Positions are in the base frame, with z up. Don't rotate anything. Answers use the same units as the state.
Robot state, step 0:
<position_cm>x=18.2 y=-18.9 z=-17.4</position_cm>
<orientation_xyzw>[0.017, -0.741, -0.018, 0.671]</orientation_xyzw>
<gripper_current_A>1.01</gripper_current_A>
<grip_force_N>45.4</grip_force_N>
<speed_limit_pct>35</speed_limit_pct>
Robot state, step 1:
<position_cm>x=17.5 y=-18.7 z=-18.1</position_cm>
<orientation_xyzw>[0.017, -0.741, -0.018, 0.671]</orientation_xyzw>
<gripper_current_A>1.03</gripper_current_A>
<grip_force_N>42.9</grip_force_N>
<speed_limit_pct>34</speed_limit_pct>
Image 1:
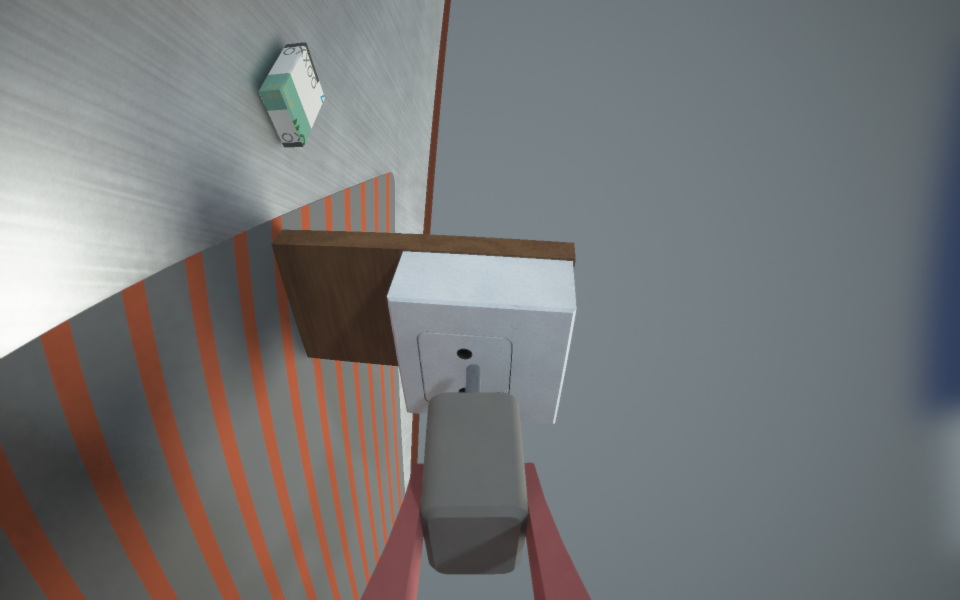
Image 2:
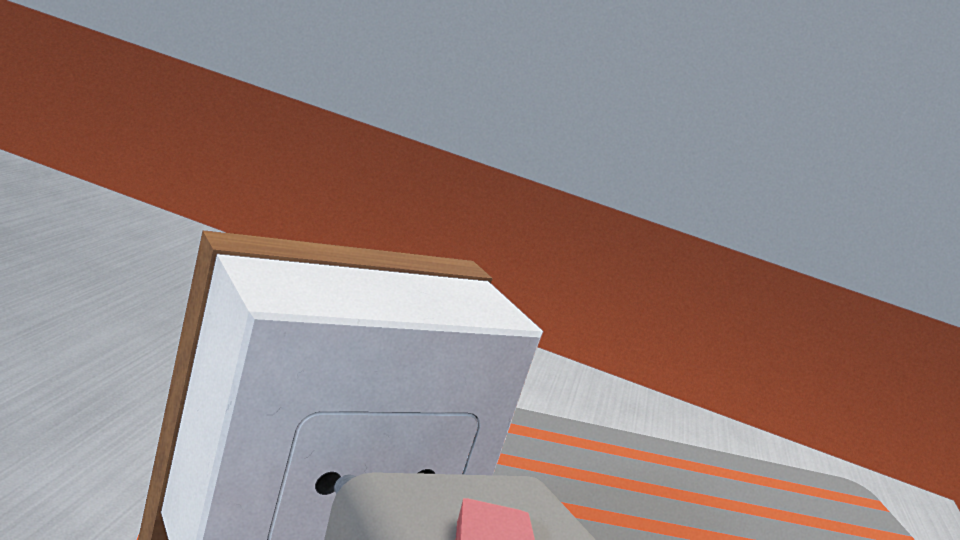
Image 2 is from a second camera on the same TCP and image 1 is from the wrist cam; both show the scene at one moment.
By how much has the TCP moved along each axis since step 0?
x=-0.7 y=0.2 z=-0.7
